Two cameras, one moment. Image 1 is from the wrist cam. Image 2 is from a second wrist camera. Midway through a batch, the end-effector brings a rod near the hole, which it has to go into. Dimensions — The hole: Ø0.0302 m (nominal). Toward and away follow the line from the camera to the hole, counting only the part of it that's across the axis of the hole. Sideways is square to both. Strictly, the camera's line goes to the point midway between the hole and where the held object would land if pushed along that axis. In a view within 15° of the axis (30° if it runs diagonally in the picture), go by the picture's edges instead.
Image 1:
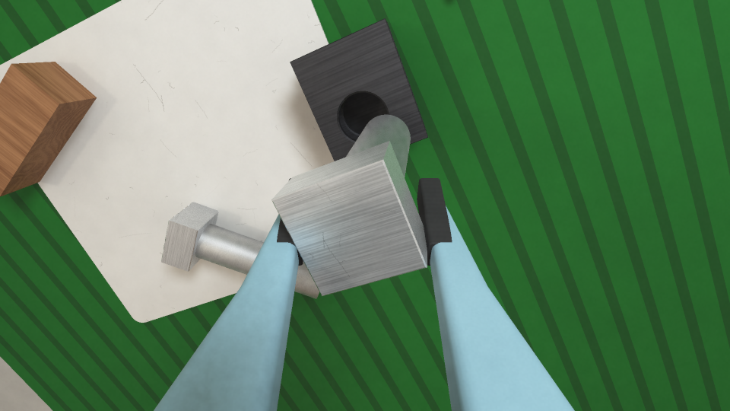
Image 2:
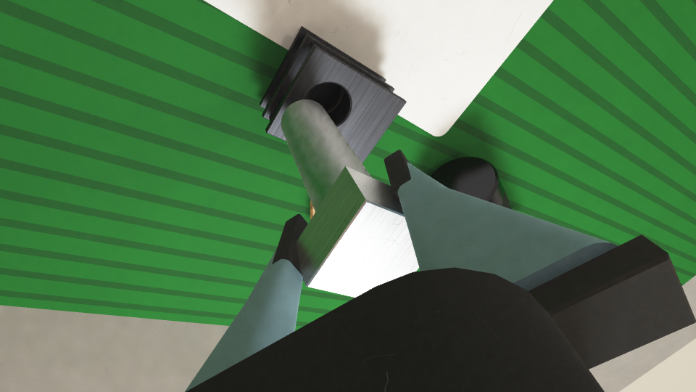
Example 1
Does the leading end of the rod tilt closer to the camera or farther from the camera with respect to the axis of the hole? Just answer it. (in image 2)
farther
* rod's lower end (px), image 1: (386, 138)
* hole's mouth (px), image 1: (362, 118)
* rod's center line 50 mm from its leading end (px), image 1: (376, 165)
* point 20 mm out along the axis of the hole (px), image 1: (359, 124)
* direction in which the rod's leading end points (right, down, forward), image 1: [0.14, -0.39, 0.91]
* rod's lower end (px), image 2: (304, 122)
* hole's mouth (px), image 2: (327, 106)
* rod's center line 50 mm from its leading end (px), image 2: (326, 162)
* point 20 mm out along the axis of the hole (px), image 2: (335, 121)
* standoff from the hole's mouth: 16 mm
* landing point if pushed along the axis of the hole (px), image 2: (300, 111)
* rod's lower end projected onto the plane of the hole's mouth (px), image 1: (387, 133)
